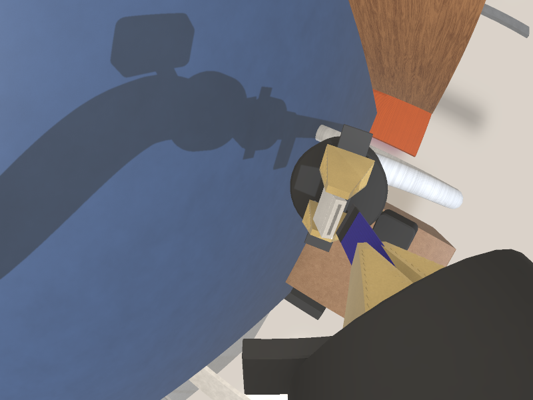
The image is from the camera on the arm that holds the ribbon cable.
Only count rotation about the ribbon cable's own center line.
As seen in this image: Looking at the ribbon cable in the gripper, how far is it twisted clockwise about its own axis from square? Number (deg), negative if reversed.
21
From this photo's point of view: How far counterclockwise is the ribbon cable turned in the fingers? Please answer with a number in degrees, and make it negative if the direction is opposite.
-21
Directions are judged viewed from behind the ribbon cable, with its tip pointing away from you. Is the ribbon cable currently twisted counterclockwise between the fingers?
no
